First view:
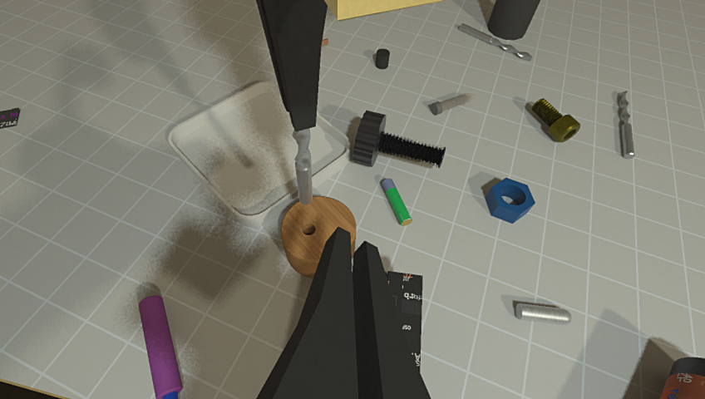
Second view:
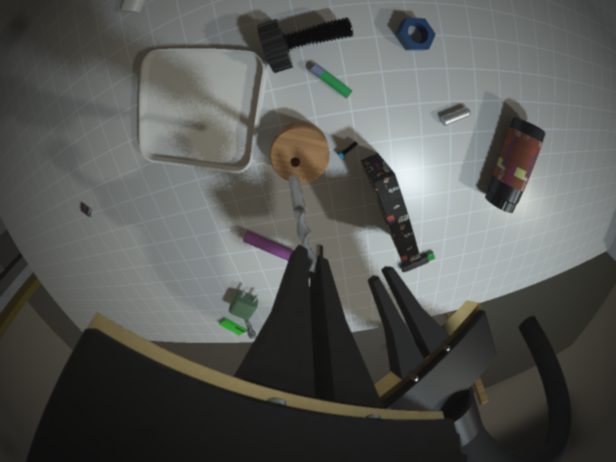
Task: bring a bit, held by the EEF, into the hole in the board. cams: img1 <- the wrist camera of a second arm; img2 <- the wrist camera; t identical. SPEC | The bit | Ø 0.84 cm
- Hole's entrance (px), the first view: [308, 229]
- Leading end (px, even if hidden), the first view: [305, 199]
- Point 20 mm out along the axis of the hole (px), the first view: [306, 215]
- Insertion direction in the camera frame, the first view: [-0.03, 0.55, 0.83]
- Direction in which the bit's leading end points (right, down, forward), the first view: [-0.09, 0.41, 0.91]
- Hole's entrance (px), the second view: [295, 162]
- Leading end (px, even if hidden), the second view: [294, 178]
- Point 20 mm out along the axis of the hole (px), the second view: [293, 169]
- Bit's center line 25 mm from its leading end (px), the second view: [297, 195]
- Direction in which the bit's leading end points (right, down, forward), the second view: [-0.14, -0.61, 0.78]
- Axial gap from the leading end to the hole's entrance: 41 mm
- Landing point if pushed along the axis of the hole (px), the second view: [296, 162]
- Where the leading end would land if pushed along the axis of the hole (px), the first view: [310, 230]
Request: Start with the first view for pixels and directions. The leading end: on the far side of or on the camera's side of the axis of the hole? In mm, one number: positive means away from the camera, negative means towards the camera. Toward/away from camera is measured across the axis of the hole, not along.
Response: -1
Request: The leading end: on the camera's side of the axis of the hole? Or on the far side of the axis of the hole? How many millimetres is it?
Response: 1 mm to the camera's side
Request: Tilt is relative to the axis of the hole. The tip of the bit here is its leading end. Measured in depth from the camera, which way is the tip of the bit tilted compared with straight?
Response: Away from the camera
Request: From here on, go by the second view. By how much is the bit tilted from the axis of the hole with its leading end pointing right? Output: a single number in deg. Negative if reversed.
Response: -9
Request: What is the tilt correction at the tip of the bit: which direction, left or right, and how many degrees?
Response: Right, 9°
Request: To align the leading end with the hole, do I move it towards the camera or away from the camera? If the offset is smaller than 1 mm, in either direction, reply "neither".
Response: neither
